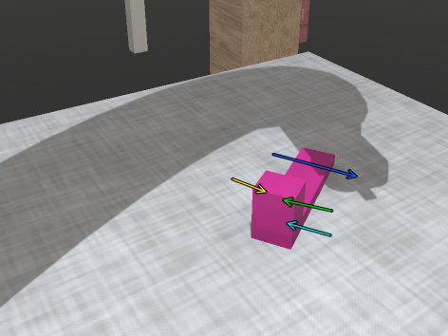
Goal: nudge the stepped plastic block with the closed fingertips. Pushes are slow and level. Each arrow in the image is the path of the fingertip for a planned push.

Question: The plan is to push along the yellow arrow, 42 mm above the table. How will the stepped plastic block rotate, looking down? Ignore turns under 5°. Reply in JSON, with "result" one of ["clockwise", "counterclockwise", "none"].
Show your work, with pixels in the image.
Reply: The push goes from (232, 178) to (265, 191).
In the image, it goes mostly right.
The center of mass is at (290, 195). Projected to the push's height, it's at (292, 169).
The push's line passes below the center of mass.
Pushing right, below the center of mass, turns it counterclockwise.
Answer: {"result": "counterclockwise"}
